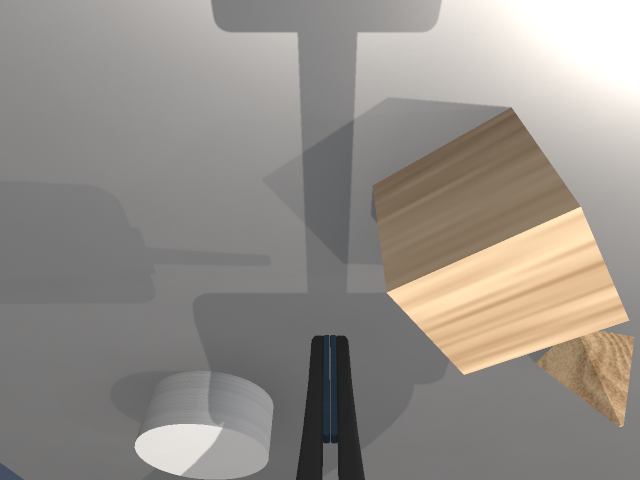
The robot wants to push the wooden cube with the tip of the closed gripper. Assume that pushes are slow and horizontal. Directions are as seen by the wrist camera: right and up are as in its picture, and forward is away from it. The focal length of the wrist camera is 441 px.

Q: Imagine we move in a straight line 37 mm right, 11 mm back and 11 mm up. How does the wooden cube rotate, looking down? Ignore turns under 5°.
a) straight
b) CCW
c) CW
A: b

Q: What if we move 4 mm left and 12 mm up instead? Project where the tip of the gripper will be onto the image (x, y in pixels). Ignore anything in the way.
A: (317, 304)
